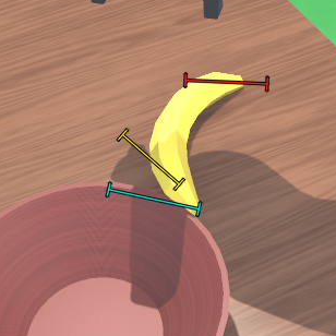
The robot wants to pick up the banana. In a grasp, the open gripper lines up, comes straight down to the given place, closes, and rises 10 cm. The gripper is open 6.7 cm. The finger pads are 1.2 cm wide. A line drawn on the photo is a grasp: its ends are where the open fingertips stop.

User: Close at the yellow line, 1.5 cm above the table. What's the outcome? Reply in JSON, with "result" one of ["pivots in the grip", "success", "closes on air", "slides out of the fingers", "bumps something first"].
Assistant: {"result": "bumps something first"}
